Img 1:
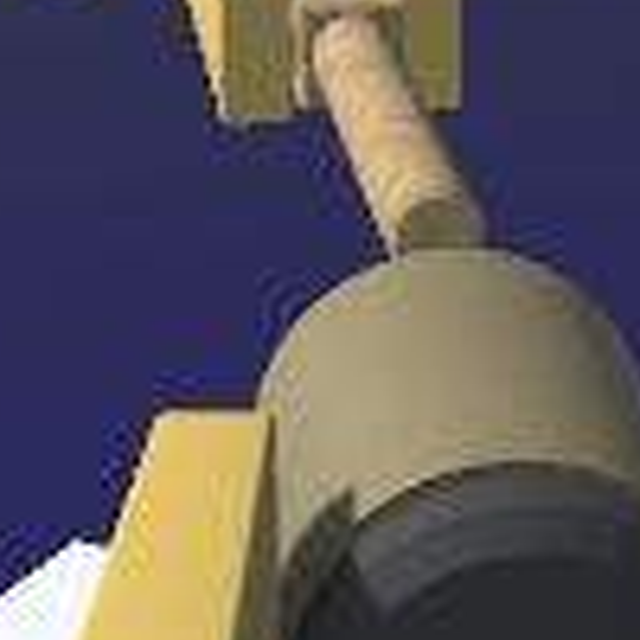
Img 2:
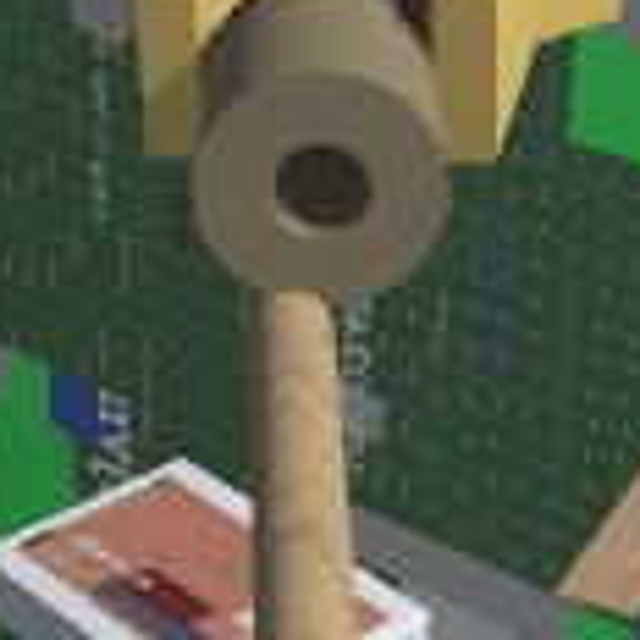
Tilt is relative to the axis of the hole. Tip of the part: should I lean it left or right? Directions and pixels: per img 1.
Left.
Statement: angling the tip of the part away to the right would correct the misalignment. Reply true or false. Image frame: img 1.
false
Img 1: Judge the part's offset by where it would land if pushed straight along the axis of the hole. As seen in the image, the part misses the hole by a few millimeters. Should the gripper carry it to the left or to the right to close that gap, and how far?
To the left, 2.4 mm
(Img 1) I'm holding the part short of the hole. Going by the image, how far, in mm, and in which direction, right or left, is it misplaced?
2.4 mm, right
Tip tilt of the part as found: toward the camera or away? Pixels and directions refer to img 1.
As found, the tip is tilted 5° toward the camera.
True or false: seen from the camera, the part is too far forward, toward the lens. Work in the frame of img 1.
False
